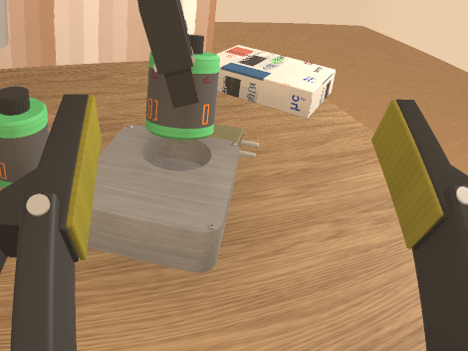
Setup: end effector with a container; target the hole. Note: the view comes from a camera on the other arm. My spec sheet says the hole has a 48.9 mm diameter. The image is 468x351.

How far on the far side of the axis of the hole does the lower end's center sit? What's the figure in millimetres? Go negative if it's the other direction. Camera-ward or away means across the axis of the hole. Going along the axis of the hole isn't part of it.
9.6
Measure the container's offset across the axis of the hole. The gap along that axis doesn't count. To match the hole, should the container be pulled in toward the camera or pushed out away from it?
Pulled in
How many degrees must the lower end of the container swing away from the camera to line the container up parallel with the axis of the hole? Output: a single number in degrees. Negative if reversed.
12
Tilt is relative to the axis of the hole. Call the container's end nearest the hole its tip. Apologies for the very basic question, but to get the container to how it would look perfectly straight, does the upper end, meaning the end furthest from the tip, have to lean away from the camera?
No
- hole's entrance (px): x=176, y=151
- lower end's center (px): x=179, y=130
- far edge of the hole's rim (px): x=177, y=135
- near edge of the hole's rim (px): x=174, y=170
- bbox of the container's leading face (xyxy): [148, 122, 210, 140]
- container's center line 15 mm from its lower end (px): x=180, y=109
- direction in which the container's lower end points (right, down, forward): [-0.07, 0.97, 0.21]
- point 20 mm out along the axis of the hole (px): x=178, y=126
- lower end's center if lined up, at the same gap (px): x=177, y=137
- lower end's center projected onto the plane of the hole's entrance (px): x=178, y=145
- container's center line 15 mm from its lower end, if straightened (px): x=180, y=111
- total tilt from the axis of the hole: 12°
